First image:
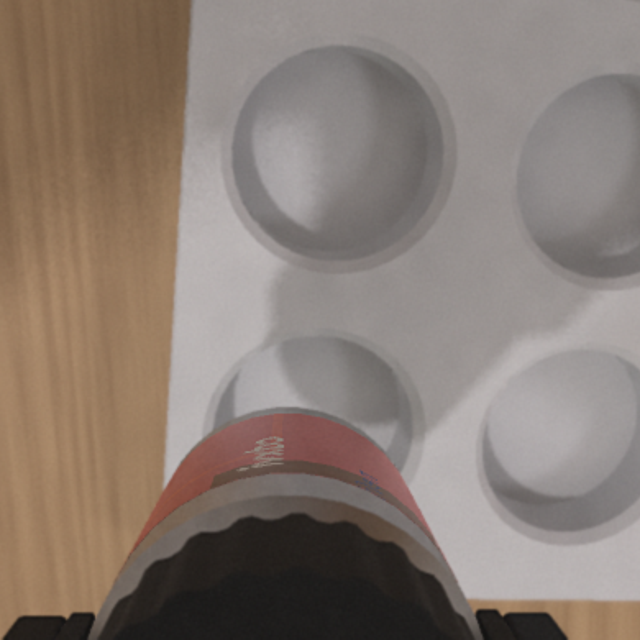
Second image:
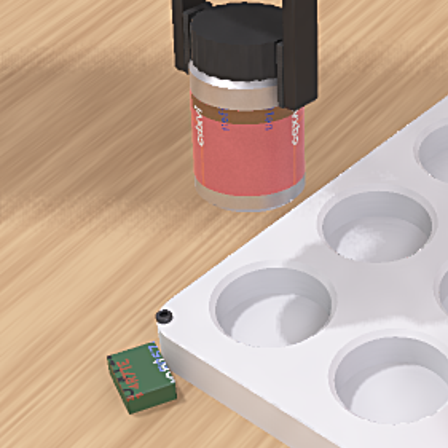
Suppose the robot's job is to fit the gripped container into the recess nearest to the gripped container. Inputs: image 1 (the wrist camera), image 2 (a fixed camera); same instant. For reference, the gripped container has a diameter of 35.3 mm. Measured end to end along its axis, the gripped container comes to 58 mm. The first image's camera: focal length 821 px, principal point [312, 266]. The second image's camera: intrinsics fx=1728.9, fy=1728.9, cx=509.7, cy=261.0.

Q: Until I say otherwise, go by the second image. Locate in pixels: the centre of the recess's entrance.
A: [273, 302]
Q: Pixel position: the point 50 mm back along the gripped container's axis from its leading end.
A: [245, 46]
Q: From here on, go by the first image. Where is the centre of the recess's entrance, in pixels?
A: [315, 437]
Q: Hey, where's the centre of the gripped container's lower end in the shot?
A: [286, 531]
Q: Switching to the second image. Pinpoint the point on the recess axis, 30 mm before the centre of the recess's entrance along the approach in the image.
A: [267, 235]
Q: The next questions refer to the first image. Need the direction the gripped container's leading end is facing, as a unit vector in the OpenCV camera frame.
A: [-0.03, -0.01, 1.00]
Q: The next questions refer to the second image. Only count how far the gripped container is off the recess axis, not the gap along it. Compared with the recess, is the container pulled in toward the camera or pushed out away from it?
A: Pushed out
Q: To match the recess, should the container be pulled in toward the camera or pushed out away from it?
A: Pulled in
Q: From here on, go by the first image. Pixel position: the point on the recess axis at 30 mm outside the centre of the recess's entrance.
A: [339, 511]
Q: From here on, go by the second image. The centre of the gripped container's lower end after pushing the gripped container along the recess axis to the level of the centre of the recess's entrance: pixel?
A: [259, 284]
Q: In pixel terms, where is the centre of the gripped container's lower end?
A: [250, 188]
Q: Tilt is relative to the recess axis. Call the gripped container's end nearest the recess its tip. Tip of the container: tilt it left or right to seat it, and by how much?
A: Right by 3°
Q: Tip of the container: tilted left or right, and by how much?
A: Left by 3°
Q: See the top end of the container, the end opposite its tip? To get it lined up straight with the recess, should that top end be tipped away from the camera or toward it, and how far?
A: Toward the camera, 11 degrees.
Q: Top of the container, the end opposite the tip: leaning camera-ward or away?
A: Away
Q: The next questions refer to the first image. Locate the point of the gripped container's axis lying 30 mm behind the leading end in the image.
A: [286, 629]
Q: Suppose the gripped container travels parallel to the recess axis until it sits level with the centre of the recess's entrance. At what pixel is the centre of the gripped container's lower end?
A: [266, 419]
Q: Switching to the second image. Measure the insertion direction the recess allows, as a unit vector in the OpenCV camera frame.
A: [-0.03, 0.74, 0.67]
